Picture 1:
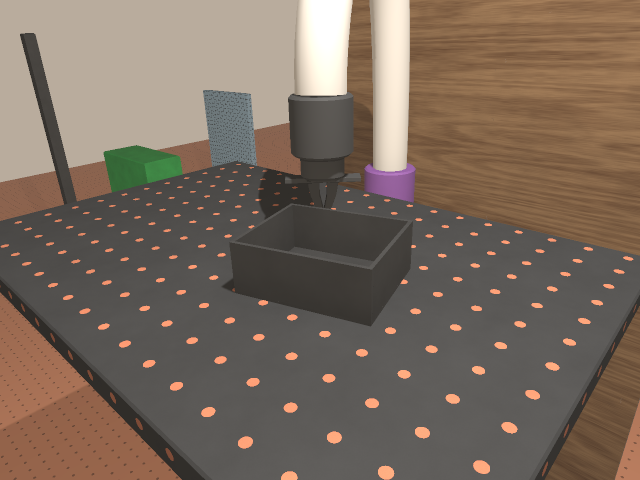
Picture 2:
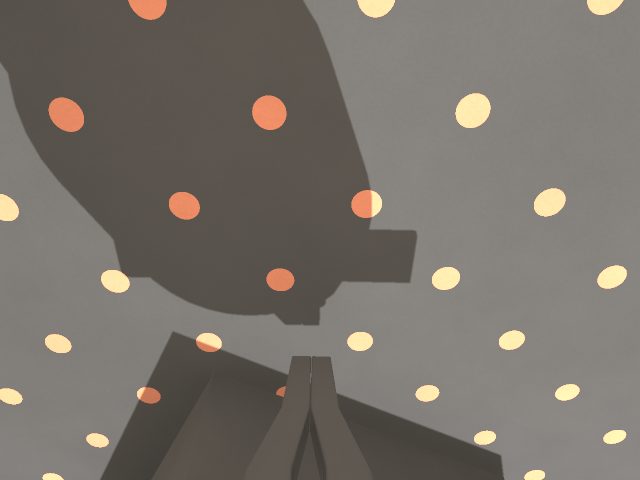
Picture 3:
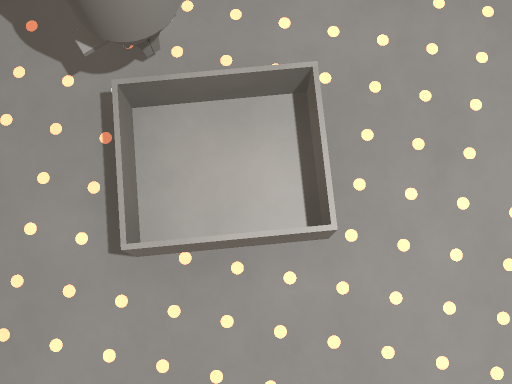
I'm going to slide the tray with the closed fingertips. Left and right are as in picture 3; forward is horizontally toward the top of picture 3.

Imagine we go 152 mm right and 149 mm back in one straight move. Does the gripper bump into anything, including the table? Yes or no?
Yes
